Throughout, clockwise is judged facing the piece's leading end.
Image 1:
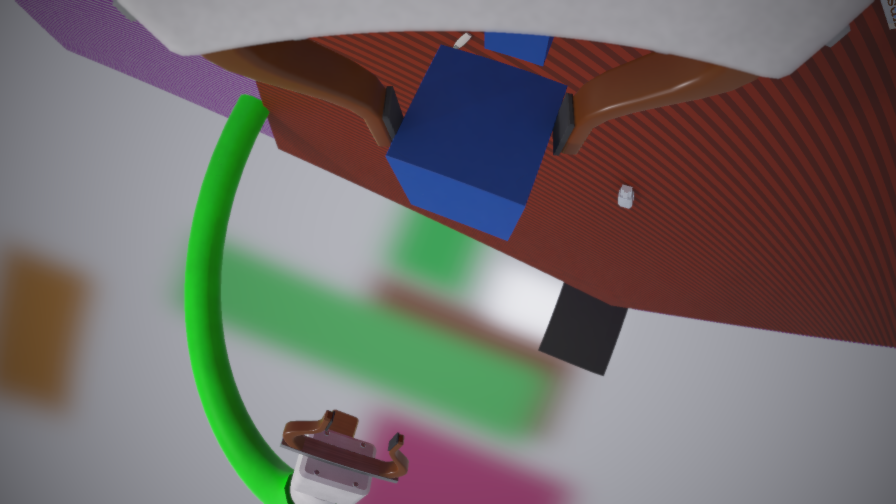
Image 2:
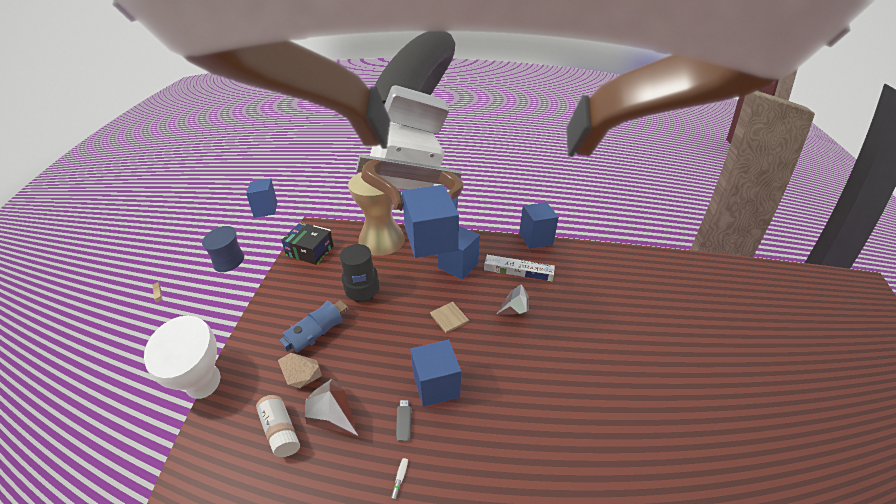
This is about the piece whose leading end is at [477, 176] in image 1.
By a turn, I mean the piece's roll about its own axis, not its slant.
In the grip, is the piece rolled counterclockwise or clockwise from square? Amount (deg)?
Counterclockwise, 19 deg
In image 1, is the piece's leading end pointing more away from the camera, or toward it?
Away
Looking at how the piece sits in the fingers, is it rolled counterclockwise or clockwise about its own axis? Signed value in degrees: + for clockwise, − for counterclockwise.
-19
